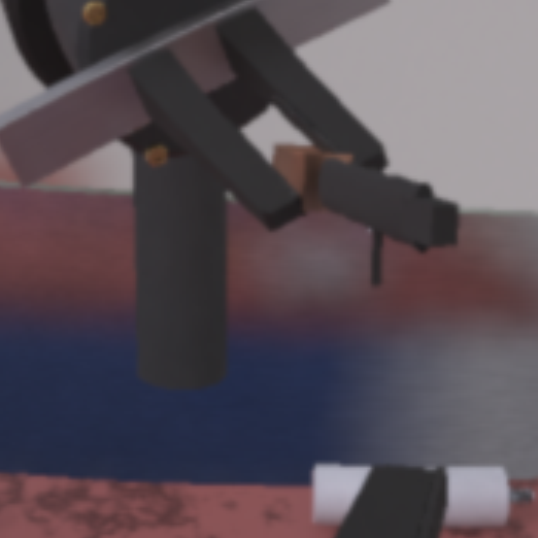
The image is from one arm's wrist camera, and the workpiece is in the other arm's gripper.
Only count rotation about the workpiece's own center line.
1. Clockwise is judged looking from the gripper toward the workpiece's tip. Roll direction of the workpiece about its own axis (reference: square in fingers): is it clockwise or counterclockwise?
counterclockwise

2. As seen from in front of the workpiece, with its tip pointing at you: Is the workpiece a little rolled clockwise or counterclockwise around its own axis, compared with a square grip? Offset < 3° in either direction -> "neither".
clockwise

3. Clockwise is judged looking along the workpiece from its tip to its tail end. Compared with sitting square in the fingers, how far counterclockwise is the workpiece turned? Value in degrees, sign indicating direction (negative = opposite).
-29

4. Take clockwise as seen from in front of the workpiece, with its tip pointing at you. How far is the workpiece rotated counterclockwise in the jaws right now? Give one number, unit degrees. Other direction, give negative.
-29
